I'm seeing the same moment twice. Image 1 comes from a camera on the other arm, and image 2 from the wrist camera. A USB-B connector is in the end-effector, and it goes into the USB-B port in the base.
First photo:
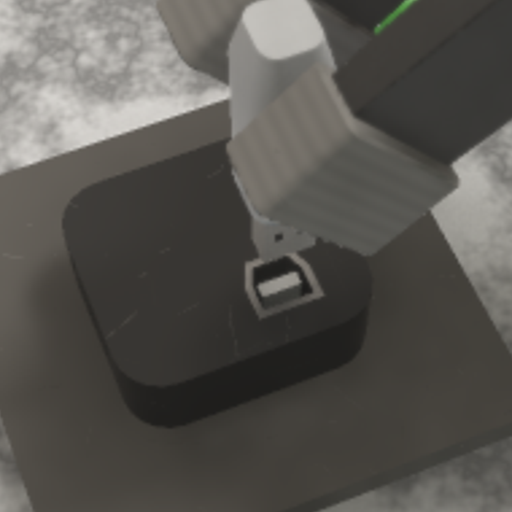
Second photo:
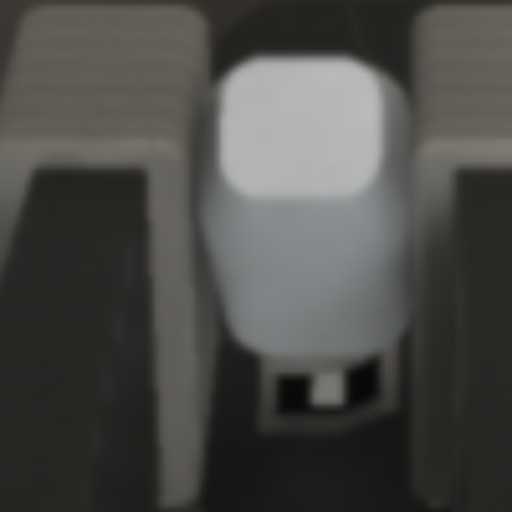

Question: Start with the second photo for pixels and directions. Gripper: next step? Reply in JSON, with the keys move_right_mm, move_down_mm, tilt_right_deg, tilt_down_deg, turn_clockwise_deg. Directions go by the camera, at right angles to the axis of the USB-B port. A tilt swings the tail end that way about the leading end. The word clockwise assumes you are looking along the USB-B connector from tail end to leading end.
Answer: {"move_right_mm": 0.0, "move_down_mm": 0.0, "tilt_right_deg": 0, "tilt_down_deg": 0, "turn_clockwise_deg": 0}

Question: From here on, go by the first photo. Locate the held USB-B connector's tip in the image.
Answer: [279, 234]

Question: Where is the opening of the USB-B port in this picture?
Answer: [279, 281]

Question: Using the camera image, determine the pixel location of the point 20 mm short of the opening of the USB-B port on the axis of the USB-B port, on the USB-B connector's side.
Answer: [280, 207]

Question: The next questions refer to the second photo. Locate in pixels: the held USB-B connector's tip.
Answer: [324, 315]

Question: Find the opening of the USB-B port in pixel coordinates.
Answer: [328, 357]

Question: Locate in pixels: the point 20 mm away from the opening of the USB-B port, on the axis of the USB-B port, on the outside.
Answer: [322, 291]

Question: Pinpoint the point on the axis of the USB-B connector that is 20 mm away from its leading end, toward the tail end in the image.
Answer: [315, 239]

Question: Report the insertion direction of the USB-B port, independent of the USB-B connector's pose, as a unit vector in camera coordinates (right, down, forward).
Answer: [-0.01, 0.47, 0.88]

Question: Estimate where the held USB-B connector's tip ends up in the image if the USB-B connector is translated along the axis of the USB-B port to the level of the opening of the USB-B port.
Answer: [328, 357]

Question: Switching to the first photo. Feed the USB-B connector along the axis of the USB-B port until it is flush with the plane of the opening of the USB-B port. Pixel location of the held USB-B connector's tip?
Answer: [279, 281]
